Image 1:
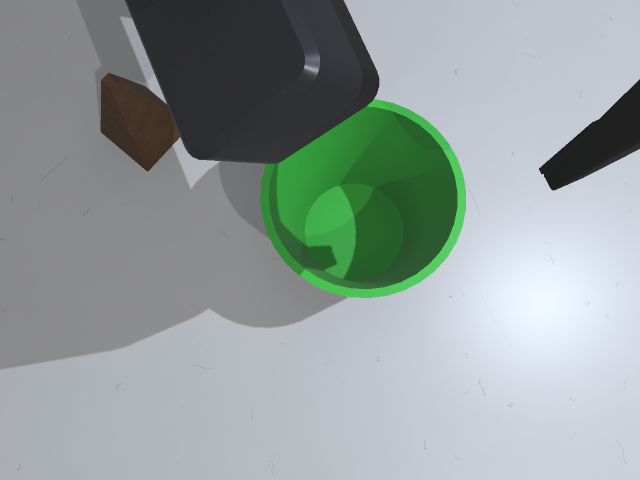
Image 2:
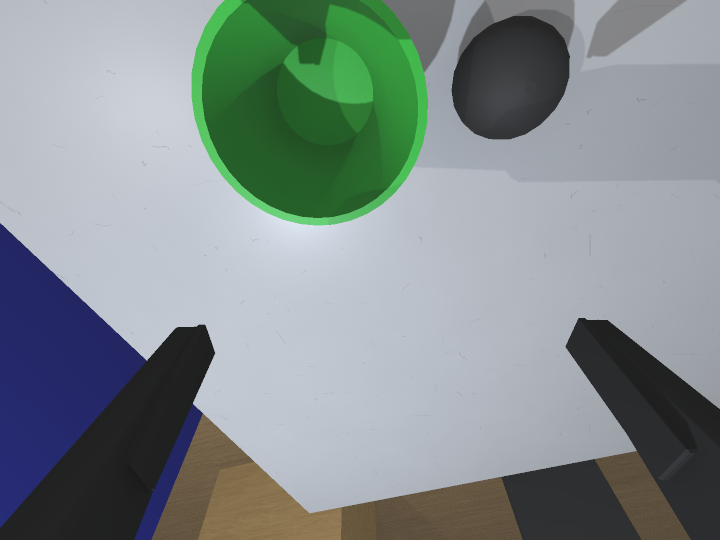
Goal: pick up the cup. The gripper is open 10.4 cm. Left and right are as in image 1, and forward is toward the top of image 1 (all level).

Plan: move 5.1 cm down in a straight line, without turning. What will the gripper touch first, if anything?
Nothing
